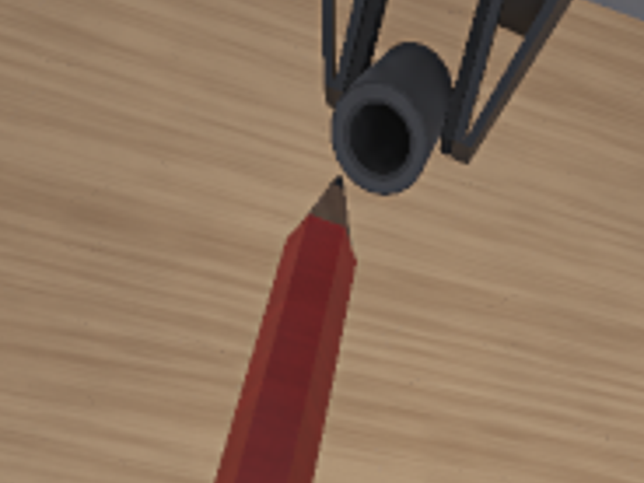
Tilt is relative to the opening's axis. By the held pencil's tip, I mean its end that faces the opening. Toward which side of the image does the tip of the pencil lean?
Left
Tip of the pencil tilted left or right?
Left
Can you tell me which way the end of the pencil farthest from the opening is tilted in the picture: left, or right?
Right
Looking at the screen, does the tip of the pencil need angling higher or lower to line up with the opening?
Lower
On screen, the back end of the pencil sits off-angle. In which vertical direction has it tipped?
Down
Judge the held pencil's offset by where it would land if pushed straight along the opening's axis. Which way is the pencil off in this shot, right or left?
It's off to the left.
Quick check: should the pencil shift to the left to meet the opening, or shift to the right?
It should shift to the right.
